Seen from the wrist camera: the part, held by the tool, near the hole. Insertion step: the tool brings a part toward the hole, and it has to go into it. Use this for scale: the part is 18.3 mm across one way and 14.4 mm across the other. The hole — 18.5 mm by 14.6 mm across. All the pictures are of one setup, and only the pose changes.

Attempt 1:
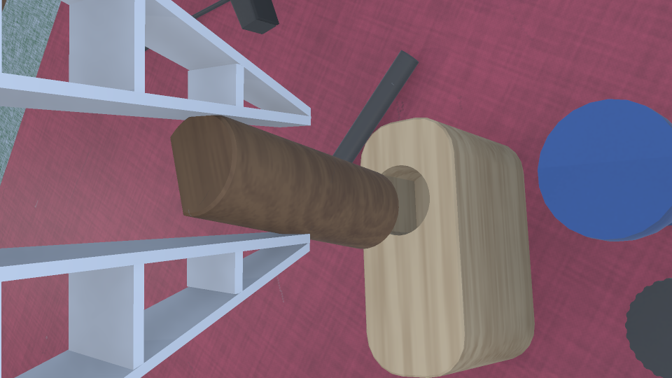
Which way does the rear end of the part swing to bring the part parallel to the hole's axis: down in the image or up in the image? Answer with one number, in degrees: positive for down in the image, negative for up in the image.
5
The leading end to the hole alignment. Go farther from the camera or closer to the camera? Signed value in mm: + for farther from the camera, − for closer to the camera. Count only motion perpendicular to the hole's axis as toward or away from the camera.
5.4
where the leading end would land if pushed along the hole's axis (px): (414, 216)
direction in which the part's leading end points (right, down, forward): [0.57, 0.17, 0.80]

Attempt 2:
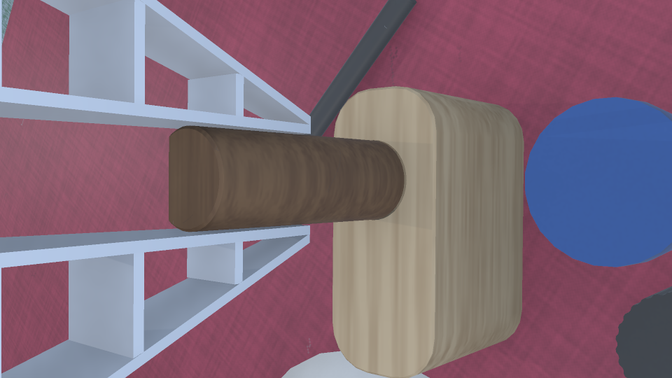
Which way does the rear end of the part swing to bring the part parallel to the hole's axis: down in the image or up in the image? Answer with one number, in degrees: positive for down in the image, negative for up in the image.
0
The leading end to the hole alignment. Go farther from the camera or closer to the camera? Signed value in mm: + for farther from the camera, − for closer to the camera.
0.0
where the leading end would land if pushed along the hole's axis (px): (372, 180)
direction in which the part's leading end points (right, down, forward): [0.63, -0.01, 0.77]

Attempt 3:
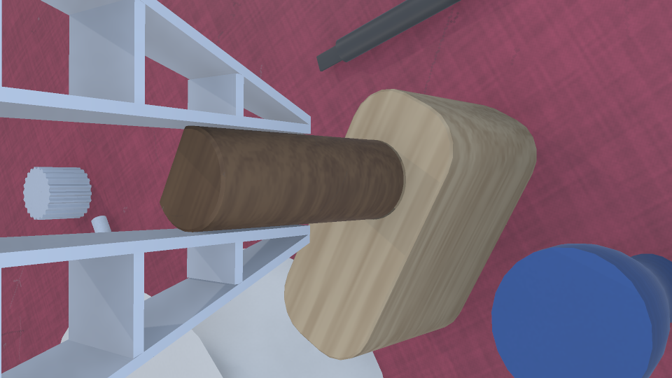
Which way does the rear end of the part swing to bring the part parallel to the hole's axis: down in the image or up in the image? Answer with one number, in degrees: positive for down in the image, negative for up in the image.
0
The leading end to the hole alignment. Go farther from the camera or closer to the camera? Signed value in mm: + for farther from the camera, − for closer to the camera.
-0.1
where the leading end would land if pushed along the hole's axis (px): (372, 179)
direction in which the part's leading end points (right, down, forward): [0.63, -0.01, 0.78]

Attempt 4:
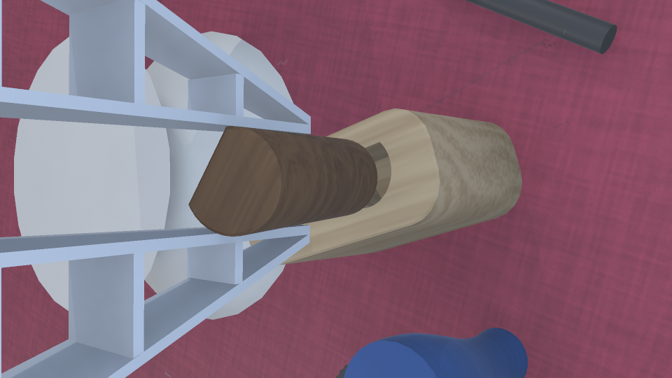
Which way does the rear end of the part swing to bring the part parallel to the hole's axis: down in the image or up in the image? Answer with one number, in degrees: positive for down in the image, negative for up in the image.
-1
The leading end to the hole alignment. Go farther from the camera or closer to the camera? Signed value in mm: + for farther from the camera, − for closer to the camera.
2.0
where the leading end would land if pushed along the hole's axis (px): (367, 177)
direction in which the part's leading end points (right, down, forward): [0.35, -0.03, 0.94]

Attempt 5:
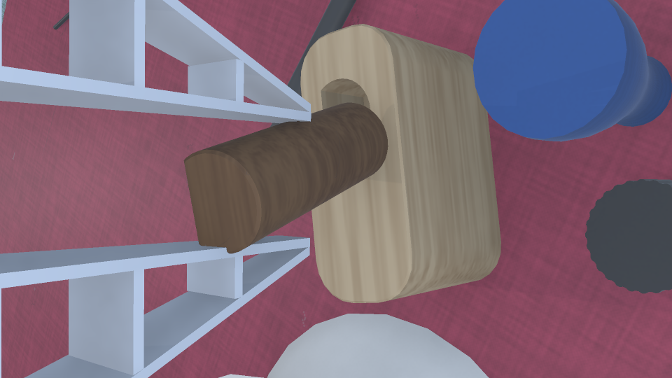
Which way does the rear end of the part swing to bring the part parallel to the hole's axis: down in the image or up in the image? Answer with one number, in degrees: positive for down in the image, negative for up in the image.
-13
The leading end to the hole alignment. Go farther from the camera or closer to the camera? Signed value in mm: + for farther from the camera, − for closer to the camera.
6.9
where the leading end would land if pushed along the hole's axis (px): (360, 141)
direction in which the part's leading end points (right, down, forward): [0.45, -0.25, 0.85]

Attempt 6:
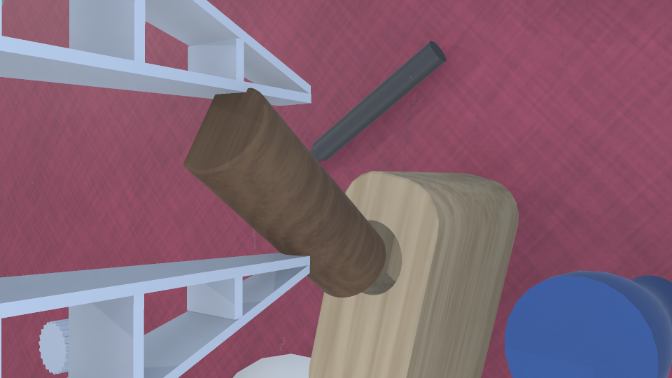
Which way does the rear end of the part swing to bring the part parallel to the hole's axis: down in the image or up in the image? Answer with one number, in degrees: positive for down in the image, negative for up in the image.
29
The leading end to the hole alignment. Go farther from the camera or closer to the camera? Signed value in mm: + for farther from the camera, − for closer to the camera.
2.7
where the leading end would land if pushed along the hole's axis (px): (379, 257)
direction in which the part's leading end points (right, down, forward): [0.43, 0.51, 0.75]

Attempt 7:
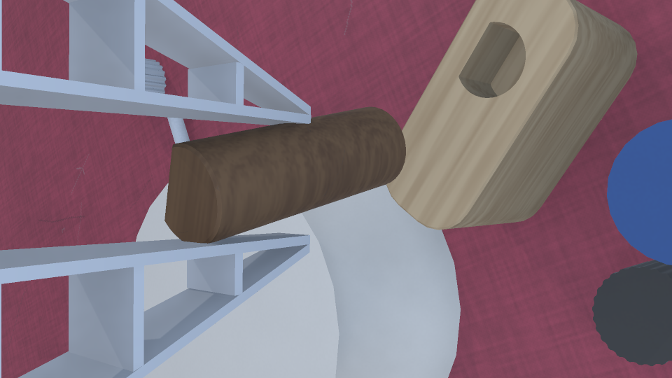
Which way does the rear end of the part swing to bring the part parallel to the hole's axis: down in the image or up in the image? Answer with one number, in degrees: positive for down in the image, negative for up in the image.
-12
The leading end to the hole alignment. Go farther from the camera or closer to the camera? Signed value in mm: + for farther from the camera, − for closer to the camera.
-10.4
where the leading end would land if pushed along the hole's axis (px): (434, 150)
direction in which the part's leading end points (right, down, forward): [0.65, -0.20, 0.73]

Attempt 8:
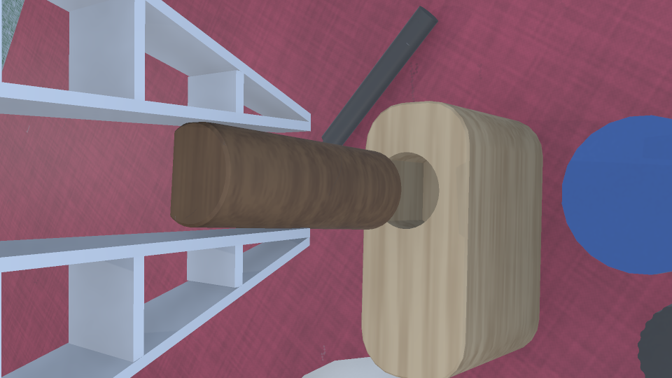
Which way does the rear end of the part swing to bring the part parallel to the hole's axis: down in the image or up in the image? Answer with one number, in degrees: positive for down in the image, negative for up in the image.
2
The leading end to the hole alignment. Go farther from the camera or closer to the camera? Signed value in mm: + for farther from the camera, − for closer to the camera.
-3.6
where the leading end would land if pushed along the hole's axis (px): (392, 190)
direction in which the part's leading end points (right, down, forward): [0.60, 0.05, 0.80]
